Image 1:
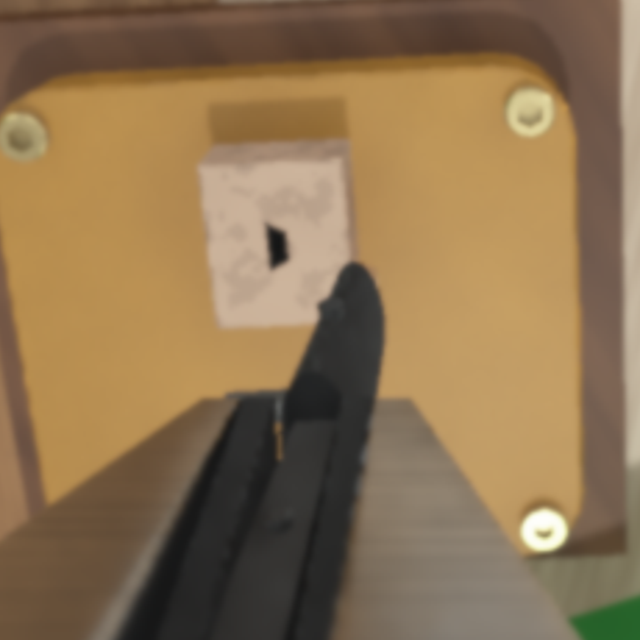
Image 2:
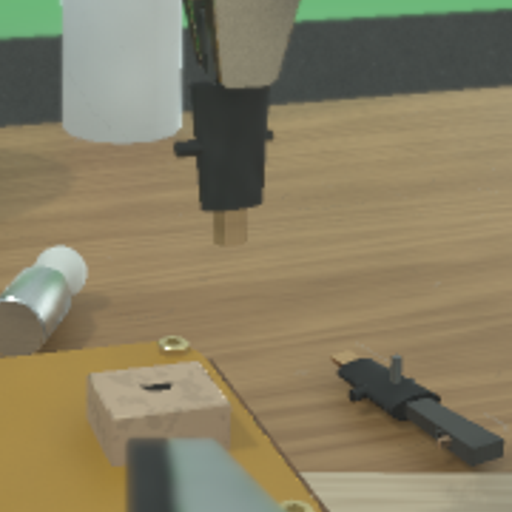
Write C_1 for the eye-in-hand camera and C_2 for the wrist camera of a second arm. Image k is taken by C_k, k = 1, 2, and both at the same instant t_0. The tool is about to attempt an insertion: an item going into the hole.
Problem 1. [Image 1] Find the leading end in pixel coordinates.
(368, 285)

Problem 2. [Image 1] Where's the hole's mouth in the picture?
(277, 246)

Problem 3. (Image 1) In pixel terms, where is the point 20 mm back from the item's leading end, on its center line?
(333, 415)

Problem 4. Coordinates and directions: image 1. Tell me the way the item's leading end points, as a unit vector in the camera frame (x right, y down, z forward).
[0.04, -0.29, 0.96]

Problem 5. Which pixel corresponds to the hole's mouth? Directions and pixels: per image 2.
(157, 387)

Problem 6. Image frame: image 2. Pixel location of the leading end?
(232, 243)

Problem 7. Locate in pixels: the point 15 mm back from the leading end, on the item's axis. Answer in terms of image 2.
(231, 148)

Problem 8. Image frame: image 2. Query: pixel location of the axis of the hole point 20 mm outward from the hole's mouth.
(159, 274)

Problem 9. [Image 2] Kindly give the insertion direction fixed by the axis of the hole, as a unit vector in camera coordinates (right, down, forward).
[-0.01, 0.97, 0.25]

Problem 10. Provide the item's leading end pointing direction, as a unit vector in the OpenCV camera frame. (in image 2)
[0.03, 0.97, 0.23]

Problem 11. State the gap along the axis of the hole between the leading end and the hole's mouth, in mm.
29.4

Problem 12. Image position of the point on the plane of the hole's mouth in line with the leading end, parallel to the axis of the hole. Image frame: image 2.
(226, 419)

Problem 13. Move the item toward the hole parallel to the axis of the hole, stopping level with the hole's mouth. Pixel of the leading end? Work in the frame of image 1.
(389, 179)

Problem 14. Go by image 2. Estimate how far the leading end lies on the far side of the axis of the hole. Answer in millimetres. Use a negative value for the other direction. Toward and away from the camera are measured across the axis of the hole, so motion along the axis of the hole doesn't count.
-10.2

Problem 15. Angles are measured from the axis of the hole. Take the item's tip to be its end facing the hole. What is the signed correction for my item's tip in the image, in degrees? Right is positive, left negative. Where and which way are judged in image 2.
-2°

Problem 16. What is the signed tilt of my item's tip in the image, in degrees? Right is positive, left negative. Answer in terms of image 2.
2°

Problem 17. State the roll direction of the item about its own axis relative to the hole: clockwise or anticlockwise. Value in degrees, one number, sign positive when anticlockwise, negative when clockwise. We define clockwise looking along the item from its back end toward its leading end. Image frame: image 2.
+2

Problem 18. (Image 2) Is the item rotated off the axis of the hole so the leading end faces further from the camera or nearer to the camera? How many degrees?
1° nearer
